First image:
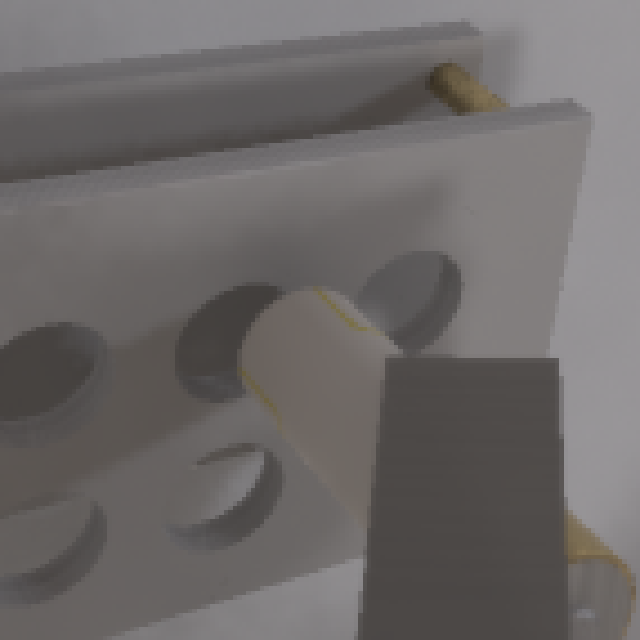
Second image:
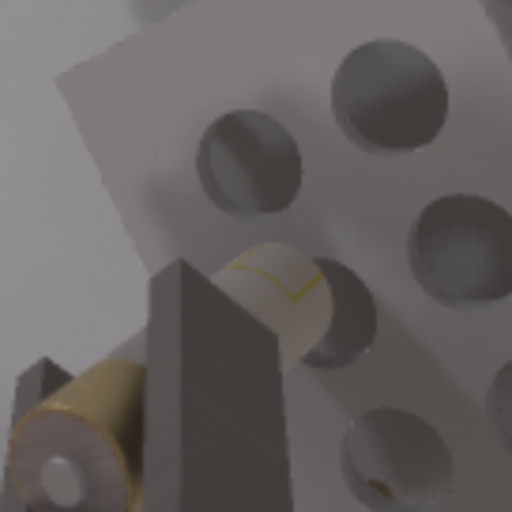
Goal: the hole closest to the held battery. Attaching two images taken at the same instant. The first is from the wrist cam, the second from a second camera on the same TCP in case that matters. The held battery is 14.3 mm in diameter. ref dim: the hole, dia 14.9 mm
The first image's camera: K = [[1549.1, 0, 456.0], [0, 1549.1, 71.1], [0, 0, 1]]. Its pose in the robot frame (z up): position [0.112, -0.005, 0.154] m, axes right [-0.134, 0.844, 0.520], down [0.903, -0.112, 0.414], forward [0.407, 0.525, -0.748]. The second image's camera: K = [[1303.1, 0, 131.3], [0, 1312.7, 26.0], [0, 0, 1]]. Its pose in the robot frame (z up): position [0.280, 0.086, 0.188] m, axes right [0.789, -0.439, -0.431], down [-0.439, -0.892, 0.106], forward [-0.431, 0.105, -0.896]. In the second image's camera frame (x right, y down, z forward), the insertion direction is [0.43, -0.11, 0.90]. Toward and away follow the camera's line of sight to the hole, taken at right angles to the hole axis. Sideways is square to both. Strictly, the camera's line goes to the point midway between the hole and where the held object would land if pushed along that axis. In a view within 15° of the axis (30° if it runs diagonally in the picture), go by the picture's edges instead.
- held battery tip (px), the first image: (299, 347)
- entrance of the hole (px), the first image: (238, 343)
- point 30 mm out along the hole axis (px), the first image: (371, 518)
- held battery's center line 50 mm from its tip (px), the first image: (566, 630)
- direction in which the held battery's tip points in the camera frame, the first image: [-0.51, -0.31, 0.80]
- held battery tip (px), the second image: (281, 295)
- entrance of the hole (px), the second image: (320, 313)
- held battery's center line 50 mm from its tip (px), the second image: (68, 478)
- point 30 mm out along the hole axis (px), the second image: (238, 396)
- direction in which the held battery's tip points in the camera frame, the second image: [0.51, -0.17, 0.85]
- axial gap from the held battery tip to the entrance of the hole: 5.0 mm
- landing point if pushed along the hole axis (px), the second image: (294, 284)
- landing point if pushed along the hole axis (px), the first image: (278, 322)
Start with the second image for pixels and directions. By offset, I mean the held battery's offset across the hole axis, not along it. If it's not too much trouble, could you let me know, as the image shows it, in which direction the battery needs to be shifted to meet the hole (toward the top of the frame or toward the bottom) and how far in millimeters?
Toward the bottom of the frame, 3.3 mm
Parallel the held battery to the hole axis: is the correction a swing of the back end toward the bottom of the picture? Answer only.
no
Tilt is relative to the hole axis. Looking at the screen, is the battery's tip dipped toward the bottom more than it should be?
No
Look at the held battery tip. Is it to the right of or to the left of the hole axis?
left
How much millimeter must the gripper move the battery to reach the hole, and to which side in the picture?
3.7 mm to the right
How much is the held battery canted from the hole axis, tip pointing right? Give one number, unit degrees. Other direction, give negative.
4.9
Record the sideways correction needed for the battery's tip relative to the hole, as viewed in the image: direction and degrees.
Left, 4.9°
